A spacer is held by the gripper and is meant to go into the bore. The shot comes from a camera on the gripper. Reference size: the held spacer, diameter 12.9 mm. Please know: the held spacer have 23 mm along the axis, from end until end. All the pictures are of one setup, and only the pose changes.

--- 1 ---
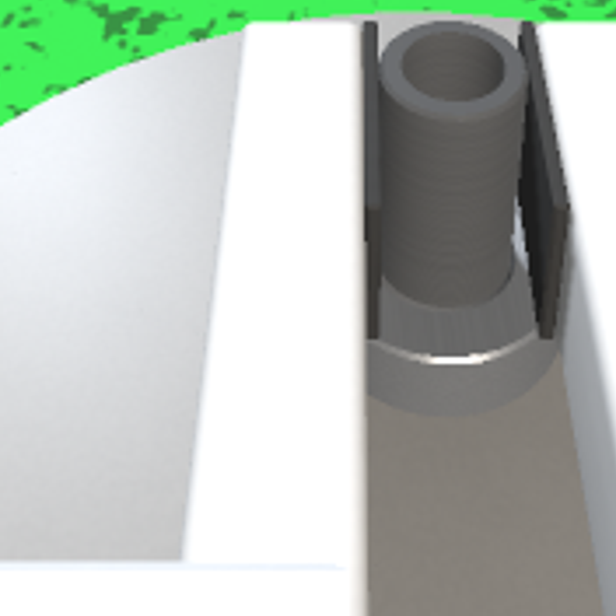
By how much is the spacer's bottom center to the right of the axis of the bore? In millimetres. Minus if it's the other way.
0

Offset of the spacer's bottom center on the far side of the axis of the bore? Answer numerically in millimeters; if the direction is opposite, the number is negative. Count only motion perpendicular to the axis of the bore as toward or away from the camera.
0

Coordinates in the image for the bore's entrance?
(442, 251)

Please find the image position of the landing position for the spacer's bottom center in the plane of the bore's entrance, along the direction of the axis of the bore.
(443, 252)

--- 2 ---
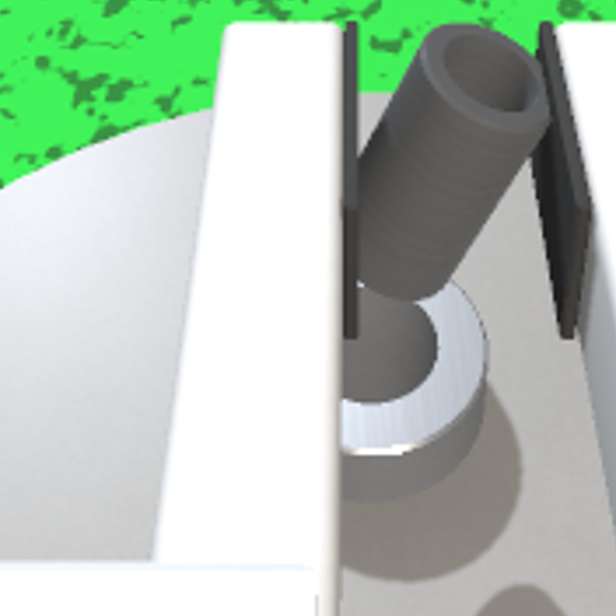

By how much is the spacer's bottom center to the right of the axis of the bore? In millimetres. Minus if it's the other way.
2

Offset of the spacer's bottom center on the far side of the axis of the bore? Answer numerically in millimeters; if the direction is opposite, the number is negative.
-1

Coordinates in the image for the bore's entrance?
(370, 342)

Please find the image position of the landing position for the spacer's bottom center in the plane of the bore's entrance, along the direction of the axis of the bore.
(388, 354)

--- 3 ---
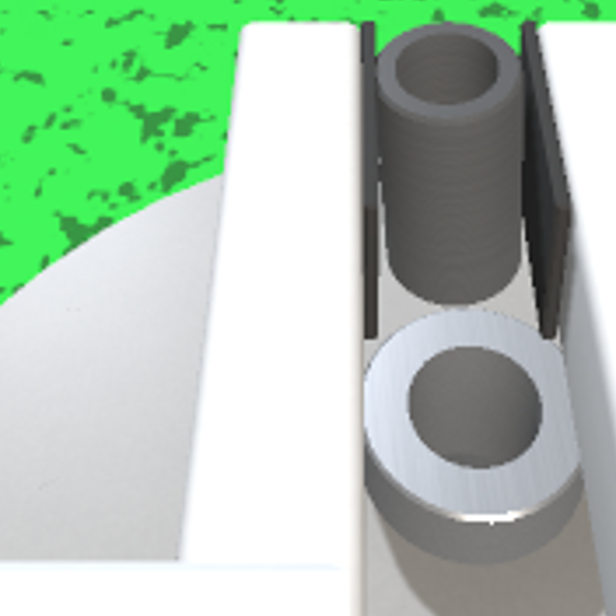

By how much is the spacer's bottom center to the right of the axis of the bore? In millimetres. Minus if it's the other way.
-3

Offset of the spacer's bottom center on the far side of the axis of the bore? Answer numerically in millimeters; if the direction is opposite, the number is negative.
1

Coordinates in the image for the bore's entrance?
(474, 404)

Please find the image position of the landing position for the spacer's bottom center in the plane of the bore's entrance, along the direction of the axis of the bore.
(445, 395)

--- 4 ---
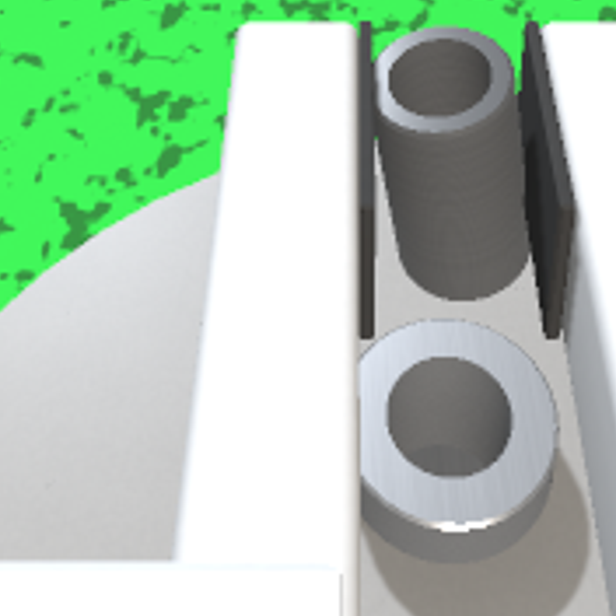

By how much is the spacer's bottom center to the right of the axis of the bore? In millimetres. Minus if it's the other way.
0

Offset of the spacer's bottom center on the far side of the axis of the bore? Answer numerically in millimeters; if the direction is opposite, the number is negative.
0

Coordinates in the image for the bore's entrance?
(449, 414)

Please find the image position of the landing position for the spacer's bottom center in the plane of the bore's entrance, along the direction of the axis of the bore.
(450, 415)

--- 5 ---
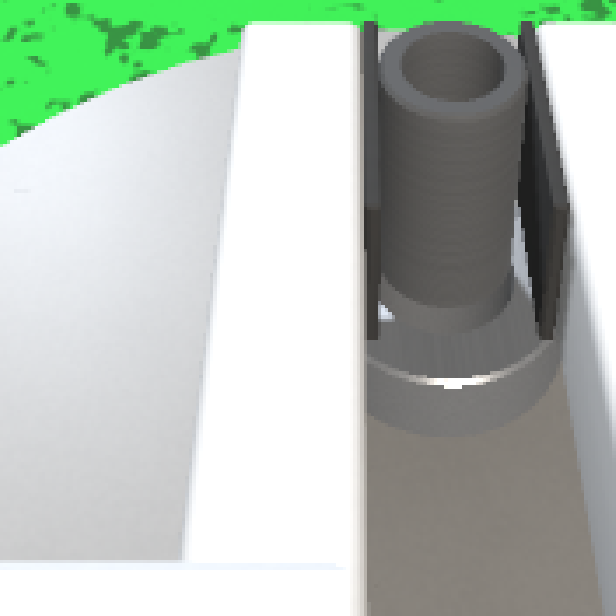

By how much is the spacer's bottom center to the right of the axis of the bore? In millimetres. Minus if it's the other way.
0

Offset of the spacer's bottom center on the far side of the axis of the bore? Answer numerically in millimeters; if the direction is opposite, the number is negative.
0

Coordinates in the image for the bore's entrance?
(442, 271)

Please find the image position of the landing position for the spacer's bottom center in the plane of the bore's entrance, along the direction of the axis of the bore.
(442, 271)

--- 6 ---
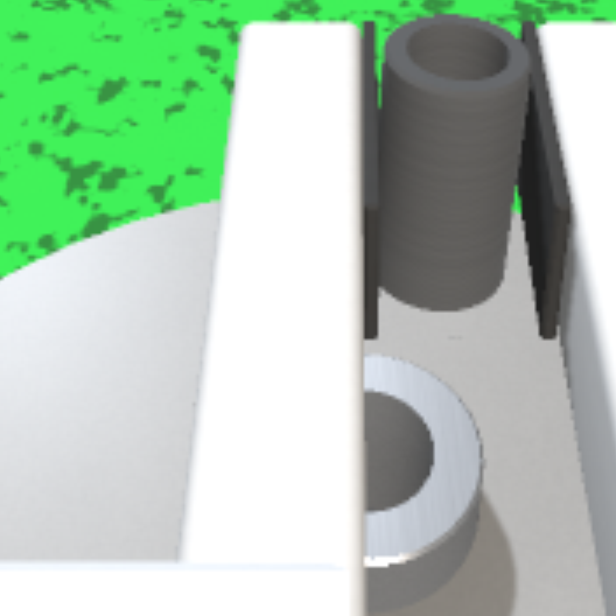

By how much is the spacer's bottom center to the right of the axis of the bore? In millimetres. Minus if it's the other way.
6

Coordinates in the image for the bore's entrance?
(366, 448)

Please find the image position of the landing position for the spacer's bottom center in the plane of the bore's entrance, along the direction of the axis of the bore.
(421, 450)

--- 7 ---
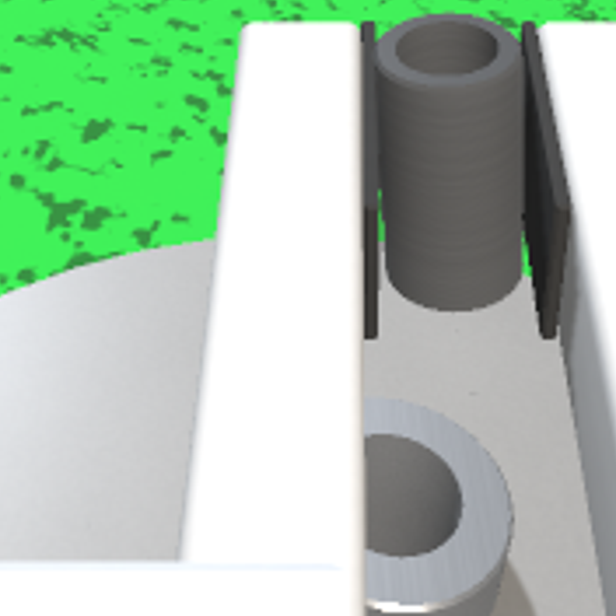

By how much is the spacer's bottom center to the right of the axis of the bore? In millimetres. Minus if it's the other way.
1

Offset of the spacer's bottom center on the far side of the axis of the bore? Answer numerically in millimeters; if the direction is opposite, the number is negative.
3

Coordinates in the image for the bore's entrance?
(392, 492)

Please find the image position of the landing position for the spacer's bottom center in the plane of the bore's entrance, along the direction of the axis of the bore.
(409, 471)

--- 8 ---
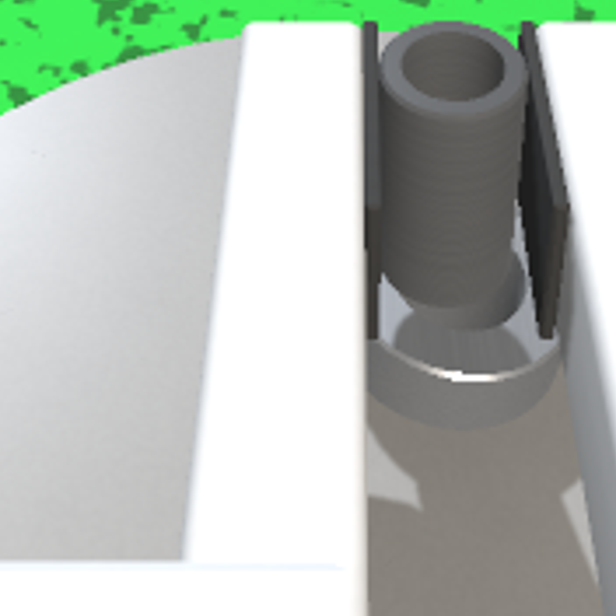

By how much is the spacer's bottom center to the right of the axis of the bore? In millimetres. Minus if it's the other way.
-2

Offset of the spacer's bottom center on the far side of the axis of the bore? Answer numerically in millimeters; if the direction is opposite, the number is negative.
-4

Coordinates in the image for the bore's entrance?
(458, 271)

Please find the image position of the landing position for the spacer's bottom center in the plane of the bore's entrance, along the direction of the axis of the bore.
(431, 298)
